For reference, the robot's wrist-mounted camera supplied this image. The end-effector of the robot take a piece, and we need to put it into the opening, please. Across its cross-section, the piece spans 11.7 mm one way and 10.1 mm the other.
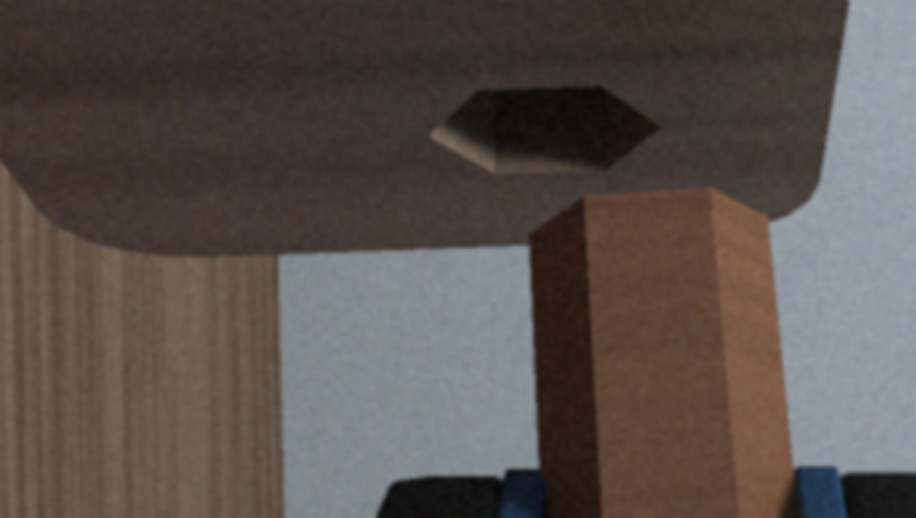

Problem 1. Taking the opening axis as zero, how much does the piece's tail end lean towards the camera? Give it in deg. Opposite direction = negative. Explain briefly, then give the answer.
If it were straight, the piece would be seen about 68° from end-on
It's seen about 72° from end-on
Its tail end leans 72 - 68 = 4° farther from the camera, so its leading end points closer to the camera
Final answer: -4
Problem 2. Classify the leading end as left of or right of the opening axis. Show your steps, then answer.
Leading end at (648, 226), opening at (545, 131)
Gap along the axis ≈ 6.1 mm
Pushed straight in, it lands at (643, 111)
Its miss has a component of 99.0 px right
Scale that way ≈ 19.8 px/mm
Offset = 99.0 / 19.8 = 5.0 mm
Final answer: right
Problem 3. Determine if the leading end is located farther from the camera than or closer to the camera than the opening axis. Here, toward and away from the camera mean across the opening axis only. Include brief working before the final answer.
Leading end at (648, 226), opening at (545, 131)
Gap along the axis ≈ 6.1 mm
Pushed straight in, it lands at (643, 111)
Its miss has a component of 17.4 px closer to the camera
Scale that way ≈ 8.3 px/mm
Offset = 17.4 / 8.3 = 2.1 mm
Final answer: closer
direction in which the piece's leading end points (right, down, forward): [-0.06, -0.89, 0.45]
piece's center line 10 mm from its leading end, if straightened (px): (656, 430)
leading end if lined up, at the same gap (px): (546, 244)
